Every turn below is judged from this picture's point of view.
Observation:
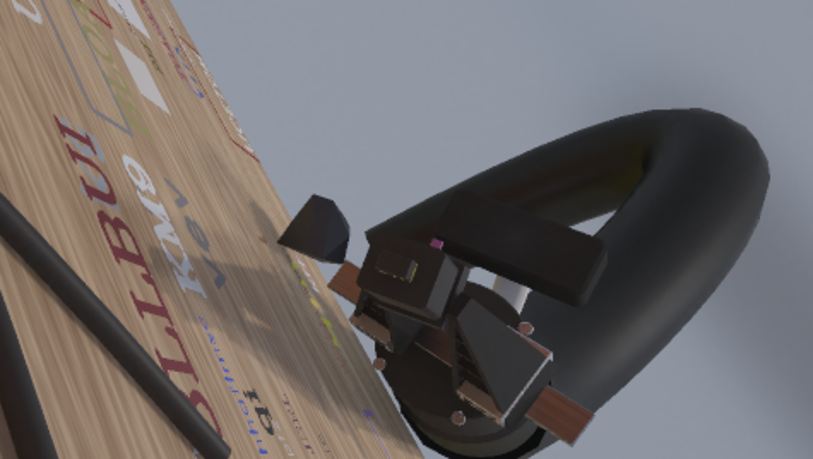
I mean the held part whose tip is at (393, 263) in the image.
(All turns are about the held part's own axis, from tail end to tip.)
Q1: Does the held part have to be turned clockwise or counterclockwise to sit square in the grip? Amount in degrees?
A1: clockwise, 13°
